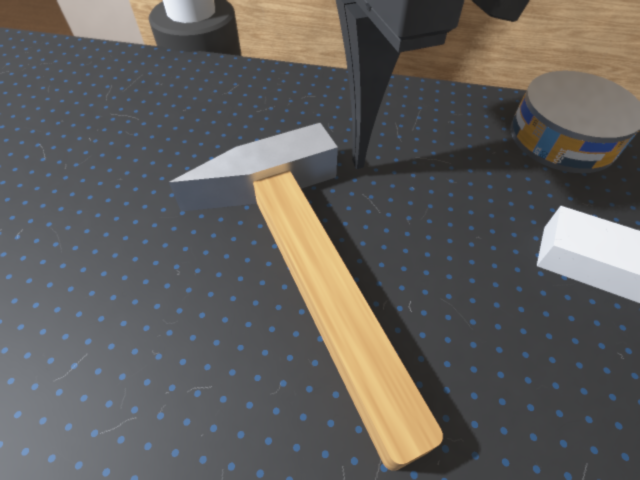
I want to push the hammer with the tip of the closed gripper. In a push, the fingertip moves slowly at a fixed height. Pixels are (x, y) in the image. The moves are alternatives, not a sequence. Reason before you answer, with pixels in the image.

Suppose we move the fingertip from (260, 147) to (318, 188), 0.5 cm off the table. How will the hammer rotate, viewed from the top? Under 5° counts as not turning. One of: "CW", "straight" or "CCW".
Center of mass: (275, 178)
Looking along the push, its line passes 2.1 cm left of the center of mass.
Pushing on the left turns it clockwise.
Answer: CW

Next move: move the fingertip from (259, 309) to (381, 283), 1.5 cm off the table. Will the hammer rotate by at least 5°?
Center of mass: (275, 178)
Looking along the push, its line passes 10.1 cm right of the center of mass.
Pushing on the right turns it counterclockwise.
Answer: Yes

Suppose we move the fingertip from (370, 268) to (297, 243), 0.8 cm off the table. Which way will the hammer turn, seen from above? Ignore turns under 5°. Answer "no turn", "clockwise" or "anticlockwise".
Center of mass: (275, 178)
Looking along the push, its line passes 4.2 cm left of the center of mass.
Pushing on the left turns it clockwise.
Answer: clockwise

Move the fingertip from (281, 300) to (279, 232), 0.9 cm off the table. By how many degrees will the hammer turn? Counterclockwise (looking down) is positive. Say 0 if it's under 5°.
Center of mass: (275, 178)
Looking along the push, its line passes 0.2 cm right of the center of mass.
The fingertip meets that side 70° from head-on, so it slides along it, and the force ends up right of the center of mass.
That turns it counterclockwise.
Answer: 7

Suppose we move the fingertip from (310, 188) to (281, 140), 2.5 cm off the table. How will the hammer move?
Center of mass: (275, 178)
Looking along the push, its line passes 1.5 cm right of the center of mass.
Pushing on the right turns it counterclockwise.
Answer: It slides, and turns counterclockwise by about 25° (seen from above).

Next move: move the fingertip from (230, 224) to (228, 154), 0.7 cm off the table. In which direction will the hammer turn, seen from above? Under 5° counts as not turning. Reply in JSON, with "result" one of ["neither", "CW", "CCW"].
Center of mass: (275, 178)
Looking along the push, its line passes 3.4 cm left of the center of mass.
Pushing on the left turns it clockwise.
Answer: {"result": "CW"}

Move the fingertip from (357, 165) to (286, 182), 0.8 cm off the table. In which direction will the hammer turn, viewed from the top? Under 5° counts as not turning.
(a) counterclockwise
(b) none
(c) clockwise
Center of mass: (275, 178)
The line of the push goes through the center of mass.
That leaves almost no lever to turn it.
Answer: b

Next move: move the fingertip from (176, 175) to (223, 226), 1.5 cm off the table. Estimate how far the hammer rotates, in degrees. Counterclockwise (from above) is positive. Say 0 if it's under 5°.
Center of mass: (275, 178)
Looking along the push, its line passes 5.2 cm right of the center of mass.
Pushing on the right turns it counterclockwise.
Answer: 35
